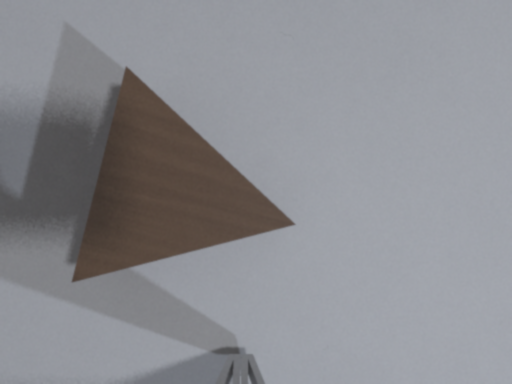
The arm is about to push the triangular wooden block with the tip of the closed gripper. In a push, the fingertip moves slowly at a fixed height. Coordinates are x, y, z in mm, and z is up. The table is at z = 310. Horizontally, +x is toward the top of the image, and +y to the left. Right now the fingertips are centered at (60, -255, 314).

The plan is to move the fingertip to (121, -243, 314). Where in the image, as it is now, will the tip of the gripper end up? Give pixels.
(198, 159)

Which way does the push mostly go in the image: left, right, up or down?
up

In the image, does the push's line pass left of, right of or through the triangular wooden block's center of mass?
Right of it

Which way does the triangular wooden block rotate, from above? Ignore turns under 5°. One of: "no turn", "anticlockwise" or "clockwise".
anticlockwise

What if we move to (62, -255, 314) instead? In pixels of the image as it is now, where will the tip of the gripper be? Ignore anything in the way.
(240, 353)
